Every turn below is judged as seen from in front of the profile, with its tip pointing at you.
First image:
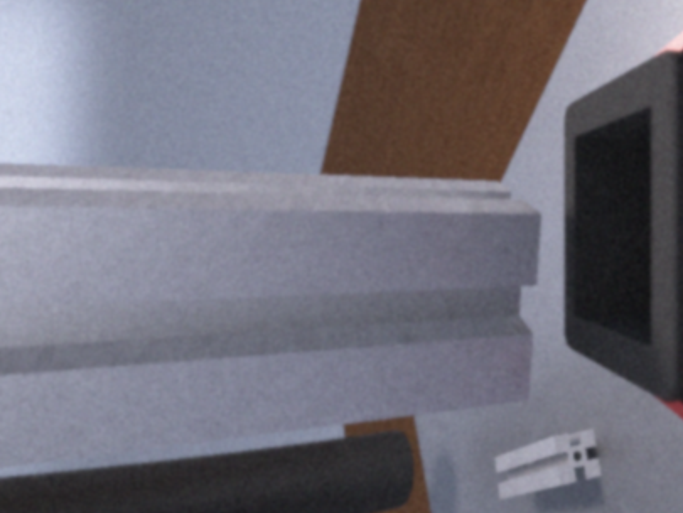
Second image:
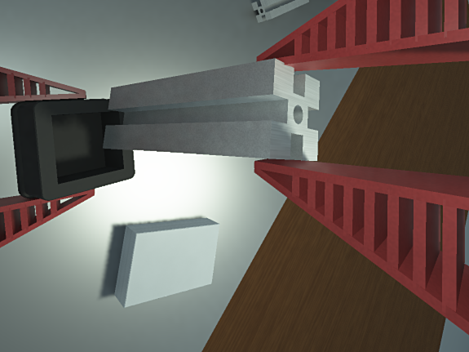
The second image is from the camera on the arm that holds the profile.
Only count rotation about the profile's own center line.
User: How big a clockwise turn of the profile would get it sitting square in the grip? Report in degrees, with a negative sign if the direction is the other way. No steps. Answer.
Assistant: +8
